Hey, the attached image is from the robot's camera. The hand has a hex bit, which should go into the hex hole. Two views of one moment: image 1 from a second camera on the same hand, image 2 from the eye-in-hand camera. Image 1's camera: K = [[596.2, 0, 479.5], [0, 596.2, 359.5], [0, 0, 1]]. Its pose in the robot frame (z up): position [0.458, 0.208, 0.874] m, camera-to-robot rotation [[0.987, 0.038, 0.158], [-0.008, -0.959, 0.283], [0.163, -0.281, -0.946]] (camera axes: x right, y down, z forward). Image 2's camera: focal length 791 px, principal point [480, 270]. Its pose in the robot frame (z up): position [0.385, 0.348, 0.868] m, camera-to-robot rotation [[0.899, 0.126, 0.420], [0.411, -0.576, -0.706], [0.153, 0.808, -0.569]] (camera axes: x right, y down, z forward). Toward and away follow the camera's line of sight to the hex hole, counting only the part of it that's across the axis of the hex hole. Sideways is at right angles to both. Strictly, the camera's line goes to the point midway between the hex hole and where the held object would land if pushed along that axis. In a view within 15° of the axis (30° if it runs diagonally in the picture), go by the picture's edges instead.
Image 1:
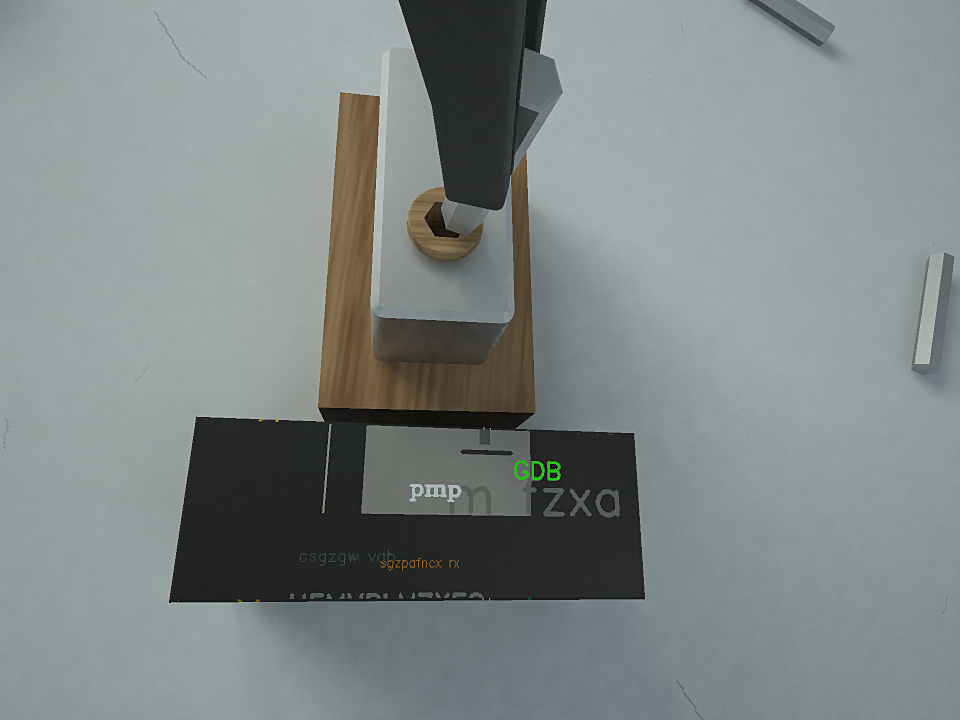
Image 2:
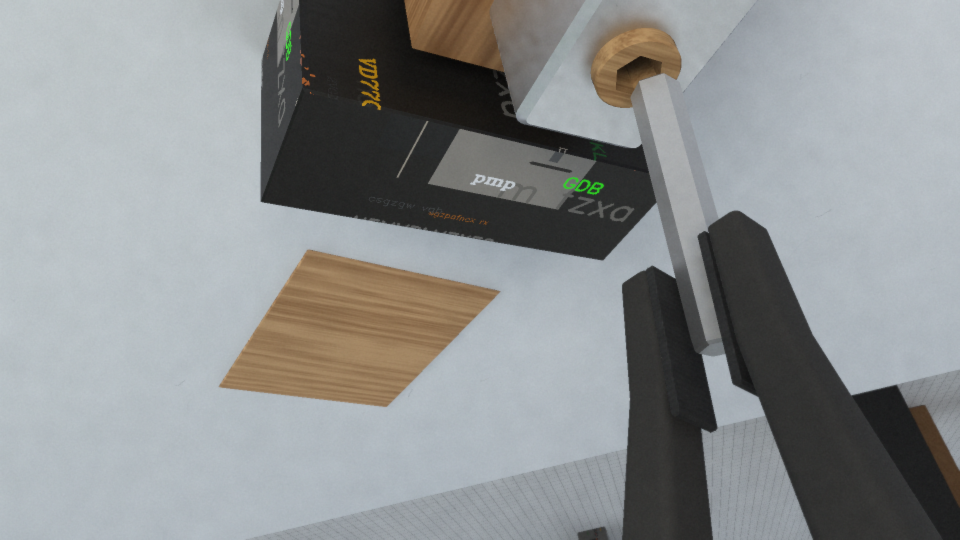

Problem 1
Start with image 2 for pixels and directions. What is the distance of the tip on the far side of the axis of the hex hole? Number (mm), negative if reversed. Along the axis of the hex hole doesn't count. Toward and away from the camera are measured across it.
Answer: 2.4

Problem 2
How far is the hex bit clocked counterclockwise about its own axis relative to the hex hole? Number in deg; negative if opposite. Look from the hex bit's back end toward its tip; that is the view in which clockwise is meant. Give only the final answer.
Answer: -14

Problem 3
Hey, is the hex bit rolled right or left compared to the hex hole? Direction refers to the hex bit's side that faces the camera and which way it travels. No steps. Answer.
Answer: Right

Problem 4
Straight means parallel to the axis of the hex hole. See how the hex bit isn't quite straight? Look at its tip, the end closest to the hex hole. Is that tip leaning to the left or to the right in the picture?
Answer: Right

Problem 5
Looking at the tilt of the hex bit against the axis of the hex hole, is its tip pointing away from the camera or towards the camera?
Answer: Towards

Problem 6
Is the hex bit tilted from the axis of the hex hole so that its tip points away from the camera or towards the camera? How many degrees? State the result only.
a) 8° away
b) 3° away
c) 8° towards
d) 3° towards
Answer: c

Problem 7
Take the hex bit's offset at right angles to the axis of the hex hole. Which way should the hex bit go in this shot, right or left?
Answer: It should go left.

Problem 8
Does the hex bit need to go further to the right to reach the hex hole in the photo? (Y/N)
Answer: N

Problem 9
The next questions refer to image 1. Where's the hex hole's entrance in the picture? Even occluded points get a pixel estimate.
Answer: [446, 219]

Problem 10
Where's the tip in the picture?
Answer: [461, 216]

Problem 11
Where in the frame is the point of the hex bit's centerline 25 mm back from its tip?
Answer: [485, 167]

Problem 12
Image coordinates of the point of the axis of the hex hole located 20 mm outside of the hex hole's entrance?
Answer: [457, 166]

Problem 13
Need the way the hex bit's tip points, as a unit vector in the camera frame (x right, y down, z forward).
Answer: [-0.21, 0.11, 0.97]

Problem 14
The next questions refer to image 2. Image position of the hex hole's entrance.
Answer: [638, 76]

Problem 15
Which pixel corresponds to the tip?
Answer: [654, 87]

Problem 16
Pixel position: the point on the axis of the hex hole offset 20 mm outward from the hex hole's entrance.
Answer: [668, 151]

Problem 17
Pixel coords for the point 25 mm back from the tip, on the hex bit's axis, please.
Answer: [684, 199]

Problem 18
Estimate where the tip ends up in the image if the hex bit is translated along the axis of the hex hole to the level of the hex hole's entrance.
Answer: [651, 80]

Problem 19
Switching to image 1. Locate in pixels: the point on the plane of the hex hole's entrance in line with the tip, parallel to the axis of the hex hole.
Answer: [459, 221]

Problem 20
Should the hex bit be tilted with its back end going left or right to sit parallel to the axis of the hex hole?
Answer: Left
